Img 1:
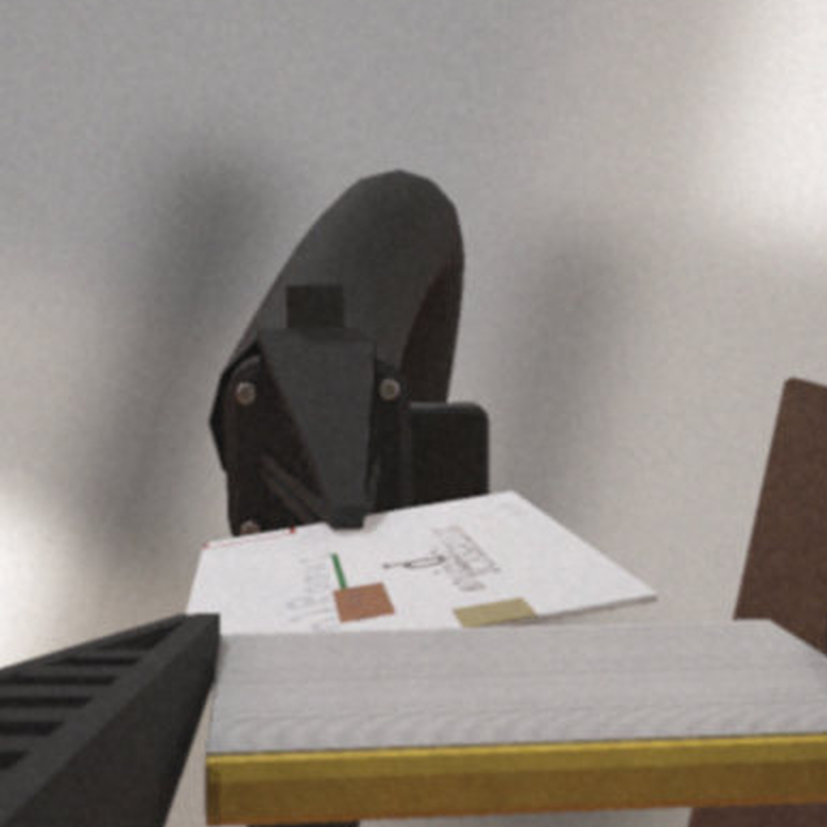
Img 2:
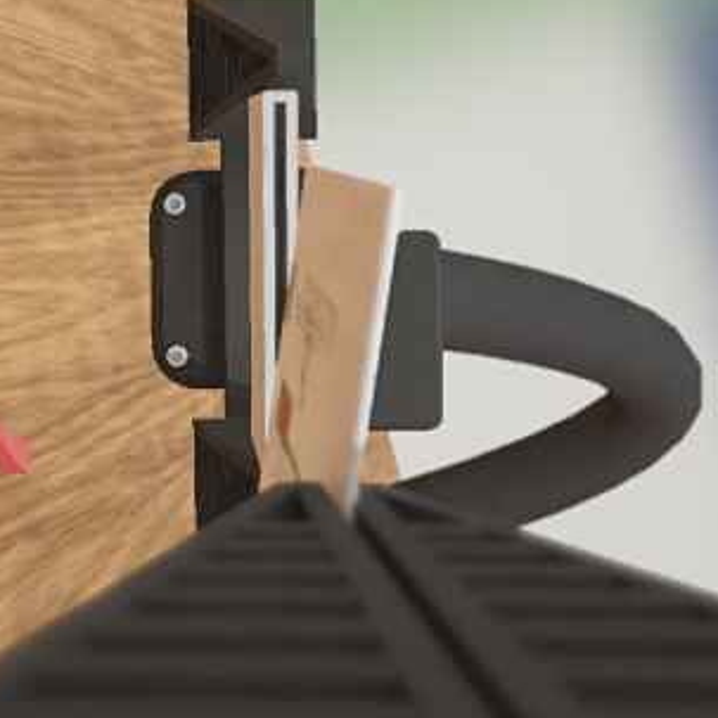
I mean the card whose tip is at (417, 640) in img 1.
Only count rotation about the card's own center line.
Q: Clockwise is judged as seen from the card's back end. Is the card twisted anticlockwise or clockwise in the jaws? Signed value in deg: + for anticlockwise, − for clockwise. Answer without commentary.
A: -7

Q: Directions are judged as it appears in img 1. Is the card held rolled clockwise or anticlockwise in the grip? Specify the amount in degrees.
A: Anticlockwise, 7°
